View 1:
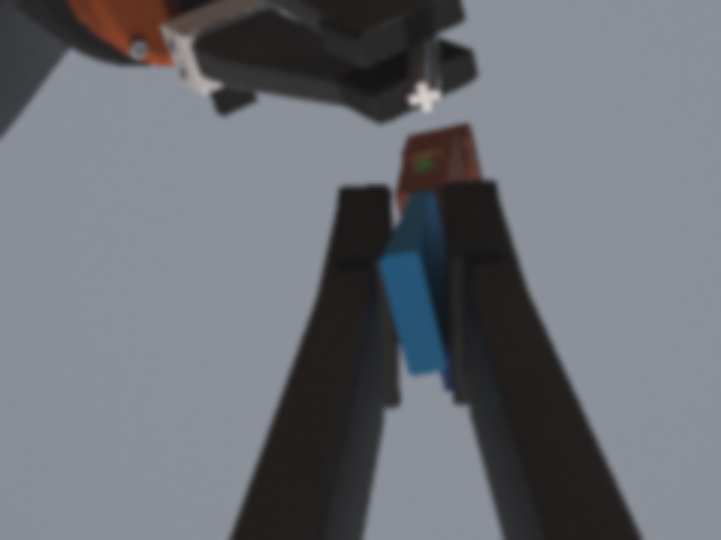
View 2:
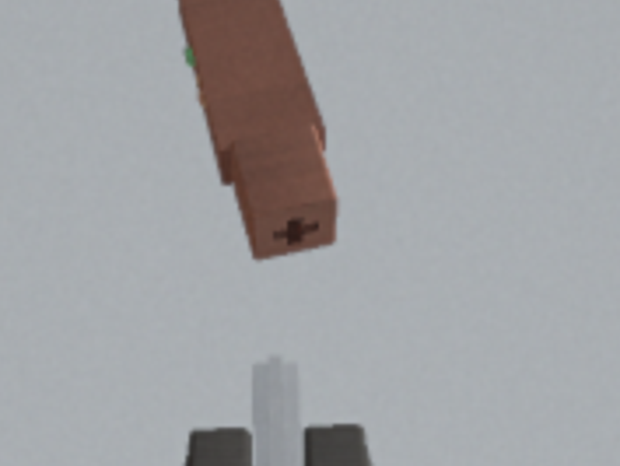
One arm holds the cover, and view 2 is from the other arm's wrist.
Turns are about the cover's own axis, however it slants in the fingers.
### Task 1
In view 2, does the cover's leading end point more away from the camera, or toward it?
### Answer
toward
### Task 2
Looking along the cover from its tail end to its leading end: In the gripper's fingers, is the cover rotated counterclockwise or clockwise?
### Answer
counterclockwise
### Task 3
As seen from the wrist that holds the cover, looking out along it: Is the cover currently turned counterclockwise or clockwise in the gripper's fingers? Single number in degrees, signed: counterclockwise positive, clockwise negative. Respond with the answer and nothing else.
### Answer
11
